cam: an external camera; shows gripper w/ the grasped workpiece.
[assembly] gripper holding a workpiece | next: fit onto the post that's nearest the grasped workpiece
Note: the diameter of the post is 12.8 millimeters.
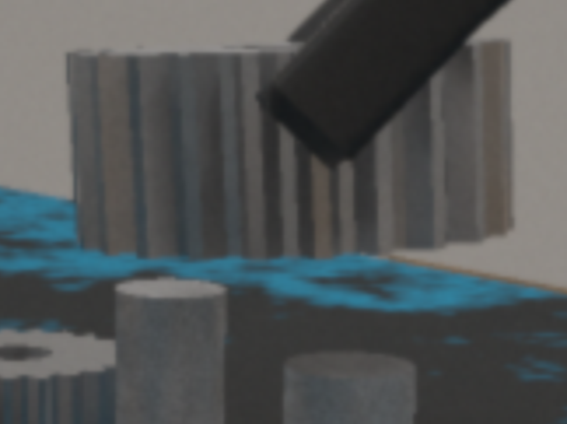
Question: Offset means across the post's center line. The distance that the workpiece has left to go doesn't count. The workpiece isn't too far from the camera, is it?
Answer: Yes, it is.

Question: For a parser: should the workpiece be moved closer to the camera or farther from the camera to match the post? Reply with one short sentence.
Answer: It should be moved closer to the camera.

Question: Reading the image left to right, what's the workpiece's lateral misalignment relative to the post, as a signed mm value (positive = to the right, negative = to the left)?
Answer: -6 mm

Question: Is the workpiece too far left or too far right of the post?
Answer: left

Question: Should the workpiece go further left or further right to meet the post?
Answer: right

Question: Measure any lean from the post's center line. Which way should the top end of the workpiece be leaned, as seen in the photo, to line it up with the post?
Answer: Right

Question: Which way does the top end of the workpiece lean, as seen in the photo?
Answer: Left

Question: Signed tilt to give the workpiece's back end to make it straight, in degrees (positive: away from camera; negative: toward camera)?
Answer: -2°
